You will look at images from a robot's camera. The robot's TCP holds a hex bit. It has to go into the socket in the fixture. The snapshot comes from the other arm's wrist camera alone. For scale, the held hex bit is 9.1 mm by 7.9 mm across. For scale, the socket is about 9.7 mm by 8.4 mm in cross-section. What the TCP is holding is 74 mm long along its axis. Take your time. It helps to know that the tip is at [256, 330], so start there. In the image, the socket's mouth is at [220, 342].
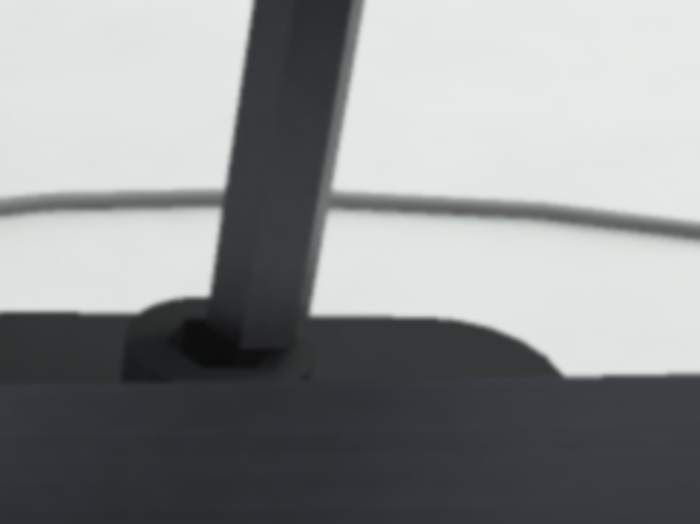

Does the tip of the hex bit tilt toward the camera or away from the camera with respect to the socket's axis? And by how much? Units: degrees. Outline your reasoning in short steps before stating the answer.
Tip at [256, 330]
20 mm back along its center line: [290, 115]
If it were straight, that would be at [288, 116]
The difference has a component of 0.9 px away from the camera
At about 4.61 px/mm, that's 0.9 / 4.61 = 0.2 mm
Its rear end leans asin(0.2 / 20) = 1° that way, so its tip points toward the camera
Answer: 1 degree toward

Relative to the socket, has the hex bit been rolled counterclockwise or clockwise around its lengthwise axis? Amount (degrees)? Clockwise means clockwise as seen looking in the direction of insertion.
0 degrees

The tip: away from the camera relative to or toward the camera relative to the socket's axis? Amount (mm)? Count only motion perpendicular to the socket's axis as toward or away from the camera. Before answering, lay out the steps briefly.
Tip at [256, 330], socket at [220, 342]
Gap along the axis ≈ 1.3 mm
Pushed straight in, it lands at [254, 343]
Its miss has a component of 4.2 px away from the camera
Scale that way ≈ 5.77 px/mm
Offset = 4.2 / 5.77 = 0.7 mm
Answer: 0.7 mm away

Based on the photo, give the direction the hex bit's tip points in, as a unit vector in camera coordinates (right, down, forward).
[-0.15, 0.88, 0.45]
